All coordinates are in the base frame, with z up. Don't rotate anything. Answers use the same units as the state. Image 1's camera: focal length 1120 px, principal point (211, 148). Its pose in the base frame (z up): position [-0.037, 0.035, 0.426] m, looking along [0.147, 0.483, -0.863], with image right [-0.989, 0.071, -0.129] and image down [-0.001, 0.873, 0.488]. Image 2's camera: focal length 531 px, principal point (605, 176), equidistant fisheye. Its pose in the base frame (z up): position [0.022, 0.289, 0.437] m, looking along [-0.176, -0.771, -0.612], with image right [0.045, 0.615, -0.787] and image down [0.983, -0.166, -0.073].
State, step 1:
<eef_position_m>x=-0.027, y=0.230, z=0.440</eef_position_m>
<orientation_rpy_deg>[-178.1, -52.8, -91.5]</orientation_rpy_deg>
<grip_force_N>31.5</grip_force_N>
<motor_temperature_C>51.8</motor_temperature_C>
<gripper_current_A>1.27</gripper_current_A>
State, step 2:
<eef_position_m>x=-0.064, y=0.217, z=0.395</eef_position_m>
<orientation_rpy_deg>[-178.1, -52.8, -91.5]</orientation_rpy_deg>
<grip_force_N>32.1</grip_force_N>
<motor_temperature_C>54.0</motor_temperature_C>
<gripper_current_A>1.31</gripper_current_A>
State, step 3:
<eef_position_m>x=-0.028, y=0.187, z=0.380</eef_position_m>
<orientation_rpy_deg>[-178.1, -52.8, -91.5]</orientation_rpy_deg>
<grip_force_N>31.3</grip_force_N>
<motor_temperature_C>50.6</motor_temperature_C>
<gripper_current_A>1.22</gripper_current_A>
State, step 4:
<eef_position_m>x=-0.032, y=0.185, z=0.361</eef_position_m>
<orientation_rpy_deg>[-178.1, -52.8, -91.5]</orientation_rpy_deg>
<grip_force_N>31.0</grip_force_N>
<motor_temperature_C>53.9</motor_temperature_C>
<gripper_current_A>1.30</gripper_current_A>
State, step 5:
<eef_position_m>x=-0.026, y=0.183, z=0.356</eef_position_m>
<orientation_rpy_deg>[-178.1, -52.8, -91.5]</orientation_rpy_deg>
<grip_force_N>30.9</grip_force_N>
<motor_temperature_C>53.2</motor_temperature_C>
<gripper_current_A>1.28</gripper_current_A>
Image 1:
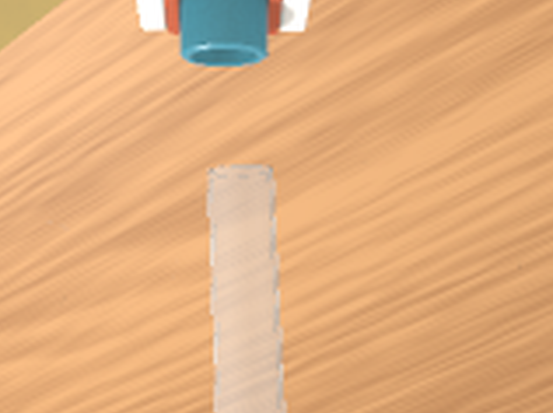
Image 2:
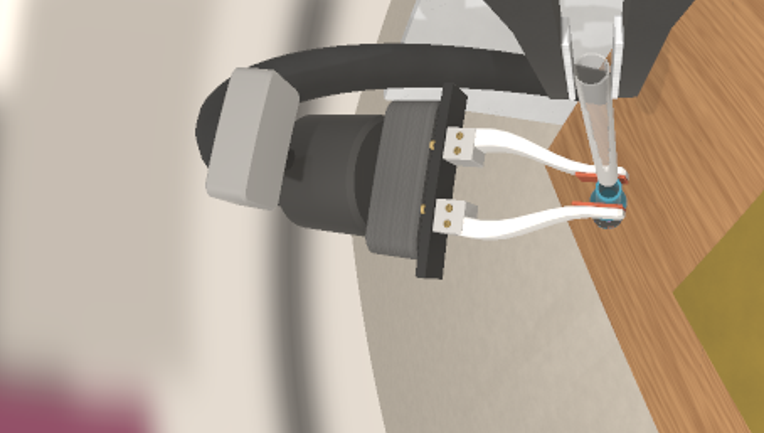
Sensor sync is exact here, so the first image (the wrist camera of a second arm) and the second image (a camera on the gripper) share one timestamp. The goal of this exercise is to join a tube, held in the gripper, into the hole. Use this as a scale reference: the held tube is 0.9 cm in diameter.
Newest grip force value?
30.9 N
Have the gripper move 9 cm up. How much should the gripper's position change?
x=0.000, y=0.000, z=0.090
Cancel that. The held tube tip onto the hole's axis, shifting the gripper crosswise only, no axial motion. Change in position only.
x=0.002, y=0.000, z=0.000
